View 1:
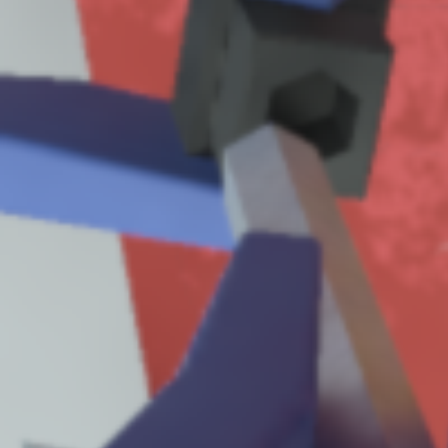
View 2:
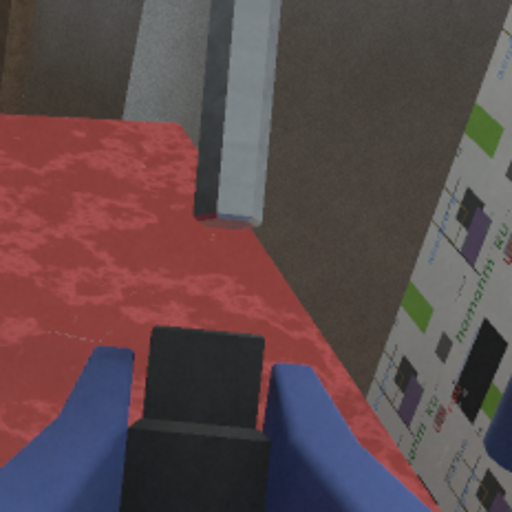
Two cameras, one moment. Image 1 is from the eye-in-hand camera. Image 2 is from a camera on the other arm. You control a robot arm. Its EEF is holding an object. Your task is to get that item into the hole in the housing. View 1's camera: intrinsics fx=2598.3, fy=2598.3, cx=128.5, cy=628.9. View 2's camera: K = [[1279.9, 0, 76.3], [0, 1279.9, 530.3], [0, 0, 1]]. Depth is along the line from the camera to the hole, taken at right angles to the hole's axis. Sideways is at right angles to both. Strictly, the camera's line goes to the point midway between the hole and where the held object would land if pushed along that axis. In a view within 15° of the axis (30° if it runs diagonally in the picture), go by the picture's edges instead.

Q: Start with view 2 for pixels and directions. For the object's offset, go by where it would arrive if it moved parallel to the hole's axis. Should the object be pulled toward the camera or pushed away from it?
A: pushed

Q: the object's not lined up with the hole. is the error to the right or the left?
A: to the right

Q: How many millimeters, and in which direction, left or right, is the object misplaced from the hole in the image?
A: 1 mm, right

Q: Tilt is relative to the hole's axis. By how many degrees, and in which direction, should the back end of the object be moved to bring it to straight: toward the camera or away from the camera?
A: 2°, away from the camera

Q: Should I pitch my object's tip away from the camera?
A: No.
